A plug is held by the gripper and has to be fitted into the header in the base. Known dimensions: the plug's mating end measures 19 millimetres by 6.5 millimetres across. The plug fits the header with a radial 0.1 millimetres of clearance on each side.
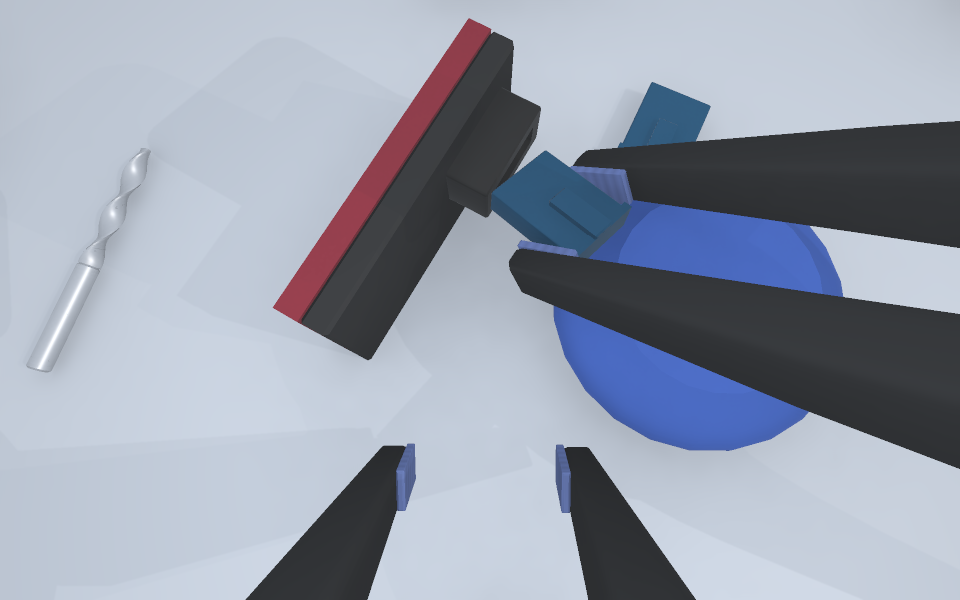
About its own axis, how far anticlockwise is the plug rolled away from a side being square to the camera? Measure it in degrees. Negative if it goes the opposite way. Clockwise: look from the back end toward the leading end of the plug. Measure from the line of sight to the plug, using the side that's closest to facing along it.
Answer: -35
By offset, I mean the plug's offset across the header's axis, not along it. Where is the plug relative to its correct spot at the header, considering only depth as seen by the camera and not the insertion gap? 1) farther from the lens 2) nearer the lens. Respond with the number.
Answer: 2
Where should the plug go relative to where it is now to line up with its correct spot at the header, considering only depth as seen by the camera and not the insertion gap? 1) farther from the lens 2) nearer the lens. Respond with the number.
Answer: 1
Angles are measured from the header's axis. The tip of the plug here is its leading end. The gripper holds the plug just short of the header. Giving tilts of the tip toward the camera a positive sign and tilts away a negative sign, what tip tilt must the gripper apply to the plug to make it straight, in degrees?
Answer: +14°
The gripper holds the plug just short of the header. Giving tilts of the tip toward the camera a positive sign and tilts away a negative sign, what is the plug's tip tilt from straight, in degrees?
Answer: -14°
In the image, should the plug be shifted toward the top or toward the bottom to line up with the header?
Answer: Toward the top
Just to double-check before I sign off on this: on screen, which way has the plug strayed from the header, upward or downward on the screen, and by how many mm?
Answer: Downward, 3 mm
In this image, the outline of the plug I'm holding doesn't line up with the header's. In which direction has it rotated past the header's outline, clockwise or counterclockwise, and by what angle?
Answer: Clockwise, 13°.
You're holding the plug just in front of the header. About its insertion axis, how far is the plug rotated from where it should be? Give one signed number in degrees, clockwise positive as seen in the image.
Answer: +13°
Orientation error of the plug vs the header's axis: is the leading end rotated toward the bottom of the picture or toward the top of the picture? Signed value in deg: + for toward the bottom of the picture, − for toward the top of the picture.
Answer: -9
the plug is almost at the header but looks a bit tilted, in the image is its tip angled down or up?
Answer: its tip is angled up.
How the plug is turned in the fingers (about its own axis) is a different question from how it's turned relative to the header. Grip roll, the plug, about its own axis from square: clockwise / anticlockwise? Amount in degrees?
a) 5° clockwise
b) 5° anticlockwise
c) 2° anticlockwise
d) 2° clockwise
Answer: d
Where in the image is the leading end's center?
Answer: (517, 178)
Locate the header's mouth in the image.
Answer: (513, 164)
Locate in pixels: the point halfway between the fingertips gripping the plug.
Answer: (550, 218)
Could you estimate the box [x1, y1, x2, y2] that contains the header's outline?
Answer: [494, 126, 533, 201]
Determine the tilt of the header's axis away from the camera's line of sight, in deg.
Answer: 79
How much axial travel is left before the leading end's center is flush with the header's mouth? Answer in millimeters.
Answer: 3 mm
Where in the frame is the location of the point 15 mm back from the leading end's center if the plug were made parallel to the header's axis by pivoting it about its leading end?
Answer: (573, 207)
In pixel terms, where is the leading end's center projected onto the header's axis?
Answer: (525, 170)
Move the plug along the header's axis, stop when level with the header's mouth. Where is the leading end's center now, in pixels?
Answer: (505, 172)
